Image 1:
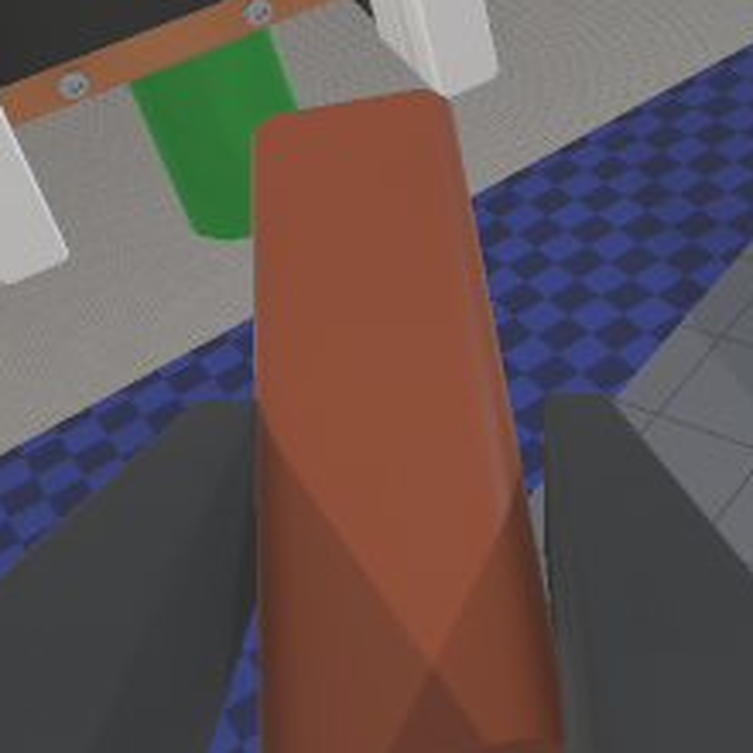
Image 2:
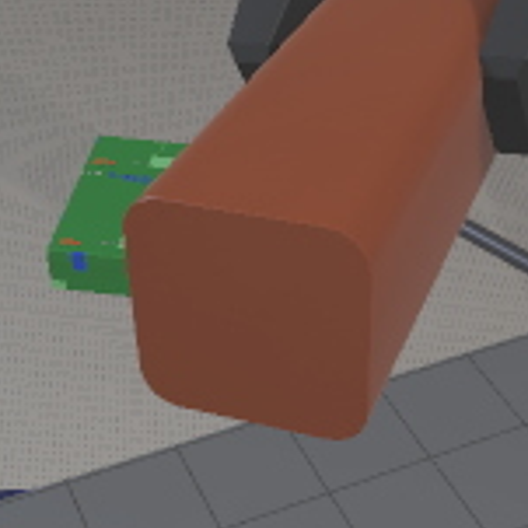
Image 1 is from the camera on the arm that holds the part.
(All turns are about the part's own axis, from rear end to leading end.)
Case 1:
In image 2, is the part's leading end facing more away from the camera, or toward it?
Toward
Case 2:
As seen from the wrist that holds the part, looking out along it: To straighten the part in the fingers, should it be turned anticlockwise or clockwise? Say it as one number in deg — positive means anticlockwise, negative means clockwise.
-7
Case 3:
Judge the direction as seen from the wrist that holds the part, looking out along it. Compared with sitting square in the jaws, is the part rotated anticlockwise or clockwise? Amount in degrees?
Anticlockwise, 7°
